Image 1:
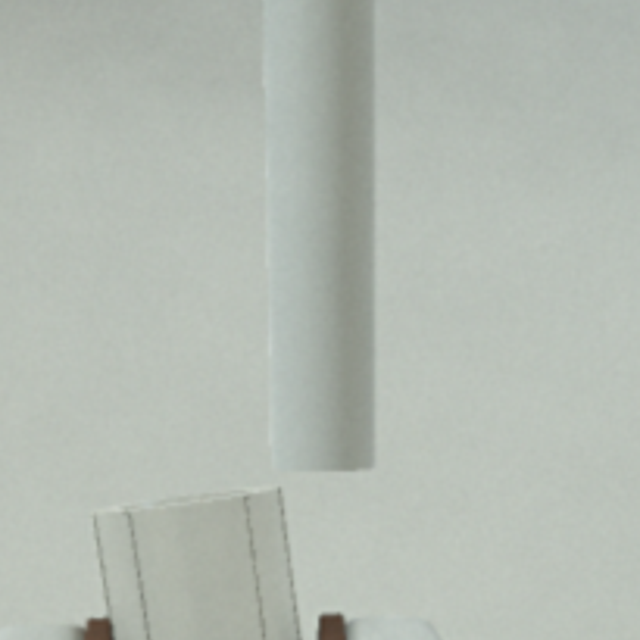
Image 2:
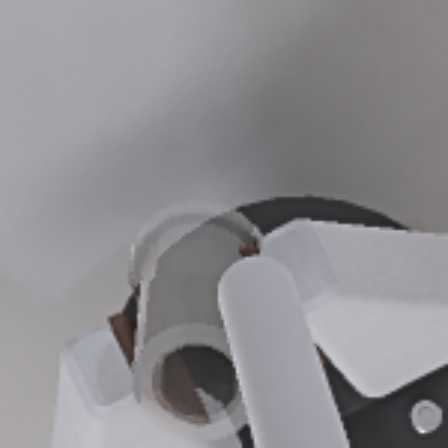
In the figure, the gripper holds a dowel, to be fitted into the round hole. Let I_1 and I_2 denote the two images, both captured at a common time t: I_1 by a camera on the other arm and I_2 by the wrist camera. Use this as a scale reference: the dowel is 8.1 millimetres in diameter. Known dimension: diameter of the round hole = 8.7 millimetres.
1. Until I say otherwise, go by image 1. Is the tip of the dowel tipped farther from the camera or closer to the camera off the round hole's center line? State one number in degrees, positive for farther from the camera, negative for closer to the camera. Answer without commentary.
+2

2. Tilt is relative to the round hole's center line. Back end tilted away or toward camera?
toward

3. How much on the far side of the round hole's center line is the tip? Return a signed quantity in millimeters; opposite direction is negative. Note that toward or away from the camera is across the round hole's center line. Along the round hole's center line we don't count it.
+7.1

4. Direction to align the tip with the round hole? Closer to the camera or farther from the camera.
closer

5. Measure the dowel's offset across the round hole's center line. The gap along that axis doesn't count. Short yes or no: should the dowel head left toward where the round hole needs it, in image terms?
Yes
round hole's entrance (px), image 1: (186, 499)
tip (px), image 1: (323, 467)
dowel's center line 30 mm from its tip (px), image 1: (319, 47)
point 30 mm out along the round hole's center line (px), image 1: (123, 61)
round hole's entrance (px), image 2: (198, 384)
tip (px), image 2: (256, 293)
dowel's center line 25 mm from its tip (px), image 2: (292, 415)
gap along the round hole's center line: 0.6 mm
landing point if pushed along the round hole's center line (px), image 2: (256, 290)
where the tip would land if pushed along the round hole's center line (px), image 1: (324, 476)

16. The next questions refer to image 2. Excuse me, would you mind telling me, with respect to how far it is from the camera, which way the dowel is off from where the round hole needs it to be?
Too near the camera

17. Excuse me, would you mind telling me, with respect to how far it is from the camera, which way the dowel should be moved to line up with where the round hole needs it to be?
Farther from the camera

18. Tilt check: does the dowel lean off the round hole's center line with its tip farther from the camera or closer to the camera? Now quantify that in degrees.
farther, 1 deg

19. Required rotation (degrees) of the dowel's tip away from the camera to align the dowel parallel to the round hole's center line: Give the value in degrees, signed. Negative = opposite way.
-1
